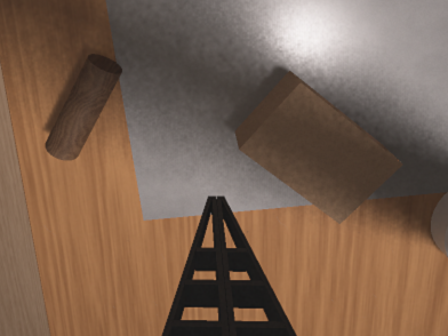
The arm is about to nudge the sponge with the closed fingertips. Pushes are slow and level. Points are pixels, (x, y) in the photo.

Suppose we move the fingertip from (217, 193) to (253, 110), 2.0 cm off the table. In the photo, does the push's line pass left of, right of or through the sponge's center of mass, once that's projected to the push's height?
Left of it

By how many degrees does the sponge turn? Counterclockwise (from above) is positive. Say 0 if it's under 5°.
-24
